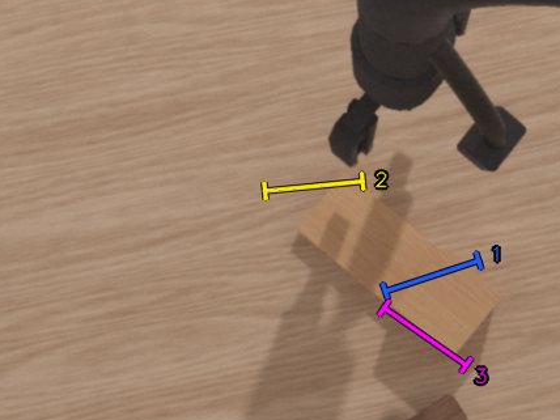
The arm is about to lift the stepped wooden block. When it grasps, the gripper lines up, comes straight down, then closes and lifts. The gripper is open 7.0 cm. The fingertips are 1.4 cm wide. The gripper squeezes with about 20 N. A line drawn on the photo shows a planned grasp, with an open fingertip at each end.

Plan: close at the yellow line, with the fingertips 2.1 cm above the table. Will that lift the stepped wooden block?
No
